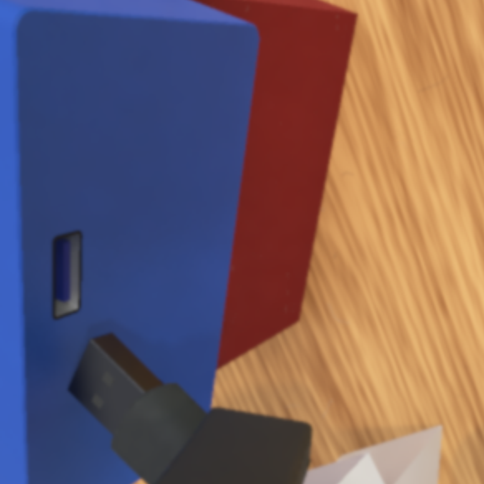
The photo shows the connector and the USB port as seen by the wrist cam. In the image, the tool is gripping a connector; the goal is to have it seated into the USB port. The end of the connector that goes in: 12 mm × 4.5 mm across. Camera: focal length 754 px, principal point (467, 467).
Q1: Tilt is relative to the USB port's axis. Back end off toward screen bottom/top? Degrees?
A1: Toward screen bottom, 21°

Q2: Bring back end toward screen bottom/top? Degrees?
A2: Toward screen top, 21°

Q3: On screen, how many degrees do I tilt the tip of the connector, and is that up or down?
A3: 21°, down

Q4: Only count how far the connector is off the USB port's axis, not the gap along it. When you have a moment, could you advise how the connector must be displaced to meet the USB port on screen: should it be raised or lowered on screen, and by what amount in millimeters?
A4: Raised, 11 mm

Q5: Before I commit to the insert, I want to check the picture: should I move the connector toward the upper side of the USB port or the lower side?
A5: Move it toward the upper side in the picture.

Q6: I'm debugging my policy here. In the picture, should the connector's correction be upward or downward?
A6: Upward

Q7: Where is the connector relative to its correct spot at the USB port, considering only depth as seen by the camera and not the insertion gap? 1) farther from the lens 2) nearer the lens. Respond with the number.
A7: 1

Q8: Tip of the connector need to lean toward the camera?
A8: No

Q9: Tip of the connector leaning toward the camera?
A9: Yes

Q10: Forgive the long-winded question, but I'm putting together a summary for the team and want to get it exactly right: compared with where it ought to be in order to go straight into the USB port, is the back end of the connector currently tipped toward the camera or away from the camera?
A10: Away
